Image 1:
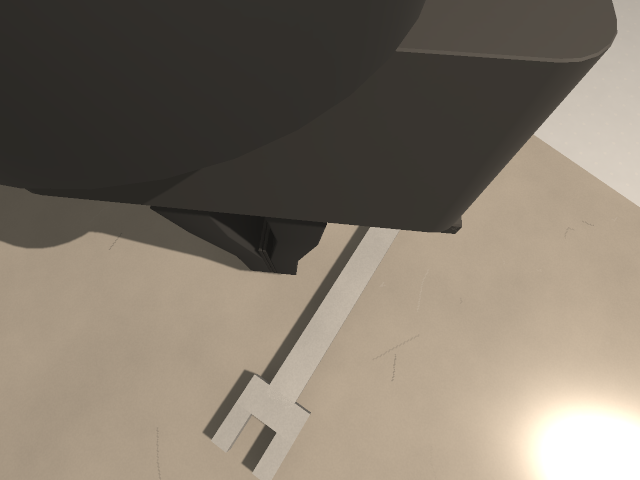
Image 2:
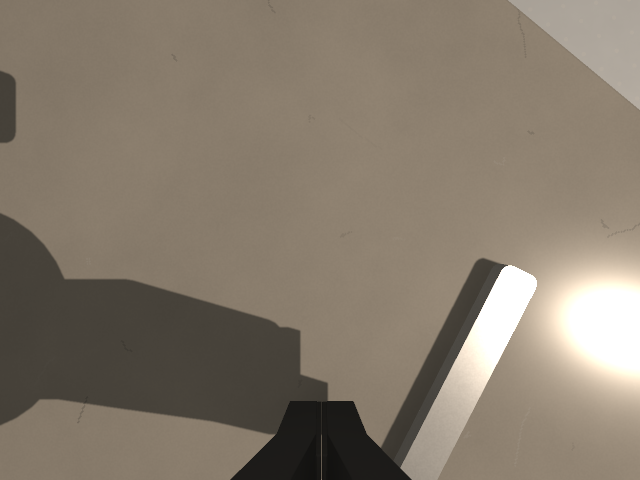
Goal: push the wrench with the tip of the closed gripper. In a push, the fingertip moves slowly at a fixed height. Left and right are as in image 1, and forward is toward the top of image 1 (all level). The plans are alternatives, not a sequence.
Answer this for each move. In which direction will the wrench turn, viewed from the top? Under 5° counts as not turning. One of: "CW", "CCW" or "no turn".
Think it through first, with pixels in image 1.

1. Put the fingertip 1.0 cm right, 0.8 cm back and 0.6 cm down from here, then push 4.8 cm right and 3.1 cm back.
Center of mass: [333, 312]
Path: [297, 272] to [401, 337]
Looking along the push, its line passes 0.7 cm left of the center of mass.
Pushing on the left turns it clockwise.
Answer: CW

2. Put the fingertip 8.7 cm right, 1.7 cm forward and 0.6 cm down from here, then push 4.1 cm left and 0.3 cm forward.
Center of mass: [333, 312]
Path: [448, 224] to [367, 219]
Looking along the push, its line passes 4.9 cm right of the center of mass.
Pushing on the right turns it counterclockwise.
Answer: CCW

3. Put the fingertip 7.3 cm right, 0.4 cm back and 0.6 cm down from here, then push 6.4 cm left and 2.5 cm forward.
Center of mass: [333, 312]
Path: [425, 265] to [296, 219]
Looking along the push, its line passes 3.8 cm right of the center of mass.
Pushing on the right turns it counterclockwise.
Answer: CCW

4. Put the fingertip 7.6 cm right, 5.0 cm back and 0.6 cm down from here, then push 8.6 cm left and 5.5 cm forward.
Center of mass: [333, 312]
Path: [443, 363] to [259, 247]
Looking along the push, its line passes 0.7 cm right of the center of mass.
Pushing on the right turns it counterclockwise.
Answer: CCW

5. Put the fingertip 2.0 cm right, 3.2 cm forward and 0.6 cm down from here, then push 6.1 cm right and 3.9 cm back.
Center of mass: [333, 312]
Path: [318, 200] to [443, 272]
Looking along the push, its line passes 4.6 cm left of the center of mass.
Pushing on the left turns it clockwise.
Answer: CW
